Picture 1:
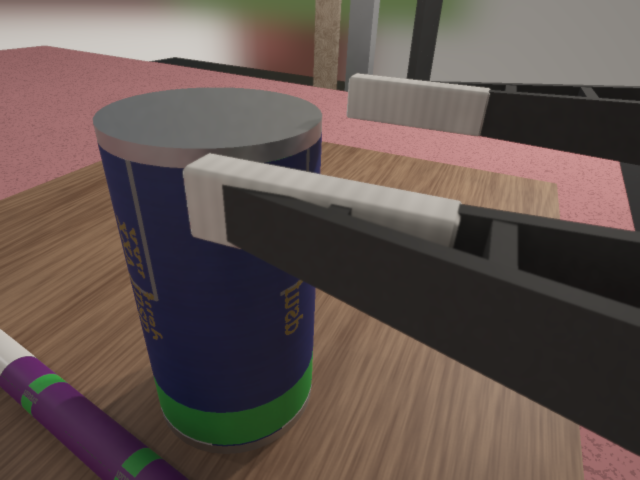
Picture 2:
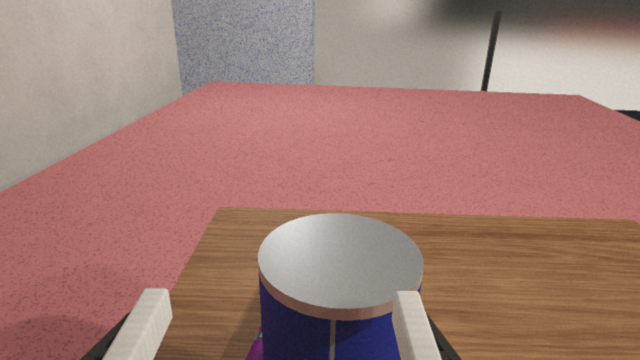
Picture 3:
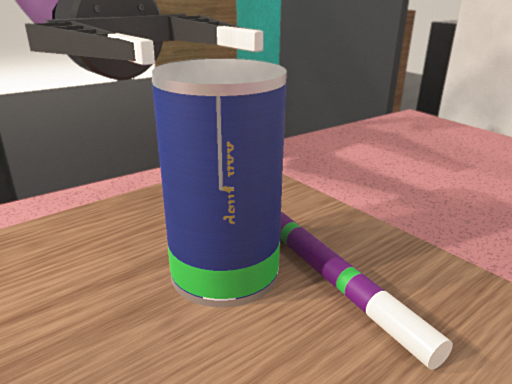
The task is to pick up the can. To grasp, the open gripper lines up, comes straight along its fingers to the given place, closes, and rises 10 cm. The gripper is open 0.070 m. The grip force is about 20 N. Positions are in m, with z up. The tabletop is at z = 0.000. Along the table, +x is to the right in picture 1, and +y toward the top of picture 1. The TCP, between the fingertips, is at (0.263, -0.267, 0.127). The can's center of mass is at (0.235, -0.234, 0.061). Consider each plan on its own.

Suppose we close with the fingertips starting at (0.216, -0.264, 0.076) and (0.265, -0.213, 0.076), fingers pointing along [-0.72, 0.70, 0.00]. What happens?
It's held firmly, and lifts cleanly.

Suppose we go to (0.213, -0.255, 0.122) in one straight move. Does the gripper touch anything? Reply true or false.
true

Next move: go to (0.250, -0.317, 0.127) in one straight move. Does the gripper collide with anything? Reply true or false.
false
